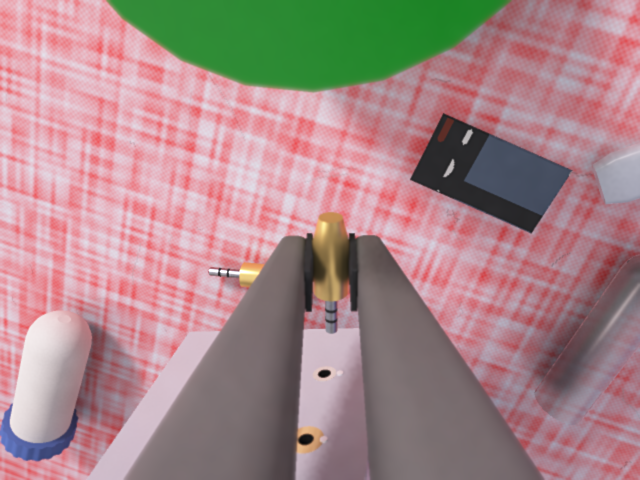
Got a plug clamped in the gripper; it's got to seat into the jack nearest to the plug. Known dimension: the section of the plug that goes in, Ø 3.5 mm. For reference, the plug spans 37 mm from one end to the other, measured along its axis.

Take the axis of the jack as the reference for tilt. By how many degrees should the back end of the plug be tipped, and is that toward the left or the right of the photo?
7°, toward the left.
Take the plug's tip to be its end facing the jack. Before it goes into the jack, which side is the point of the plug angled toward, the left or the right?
It's angled toward the left.
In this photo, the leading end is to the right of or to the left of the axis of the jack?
Right
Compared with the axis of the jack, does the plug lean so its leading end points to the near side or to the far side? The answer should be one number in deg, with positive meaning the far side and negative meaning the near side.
6
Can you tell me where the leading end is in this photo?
(331, 331)
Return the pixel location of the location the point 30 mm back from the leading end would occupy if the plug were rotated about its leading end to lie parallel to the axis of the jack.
(315, 237)
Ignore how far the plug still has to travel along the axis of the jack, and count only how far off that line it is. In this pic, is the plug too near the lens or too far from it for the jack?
Too near
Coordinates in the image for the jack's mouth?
(324, 373)
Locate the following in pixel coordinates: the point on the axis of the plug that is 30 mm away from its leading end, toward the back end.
(330, 240)
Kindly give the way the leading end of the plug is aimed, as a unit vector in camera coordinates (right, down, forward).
[0.02, 0.87, 0.48]
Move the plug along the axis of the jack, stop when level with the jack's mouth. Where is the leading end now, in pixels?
(339, 380)
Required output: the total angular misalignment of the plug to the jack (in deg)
9°
